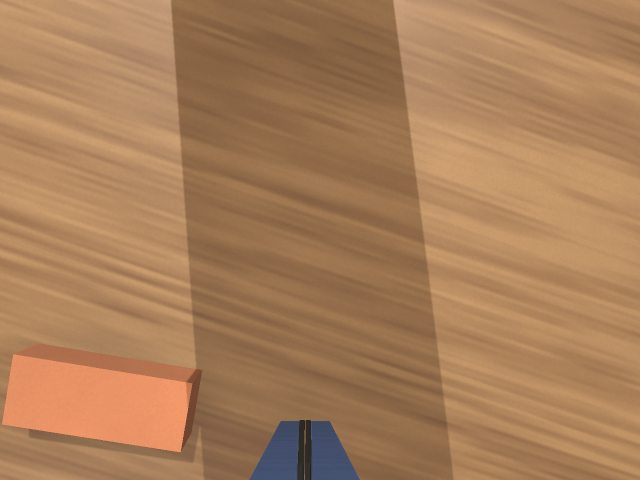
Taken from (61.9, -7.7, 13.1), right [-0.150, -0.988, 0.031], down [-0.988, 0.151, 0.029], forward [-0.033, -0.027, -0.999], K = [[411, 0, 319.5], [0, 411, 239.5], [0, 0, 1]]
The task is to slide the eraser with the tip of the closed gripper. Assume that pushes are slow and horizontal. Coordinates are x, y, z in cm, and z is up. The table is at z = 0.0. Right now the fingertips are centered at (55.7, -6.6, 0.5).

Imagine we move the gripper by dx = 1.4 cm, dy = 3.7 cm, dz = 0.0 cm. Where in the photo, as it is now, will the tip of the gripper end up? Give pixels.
(178, 408)

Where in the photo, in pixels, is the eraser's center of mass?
(107, 395)

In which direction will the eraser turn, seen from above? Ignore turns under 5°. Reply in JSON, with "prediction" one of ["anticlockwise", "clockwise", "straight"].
{"prediction": "straight"}
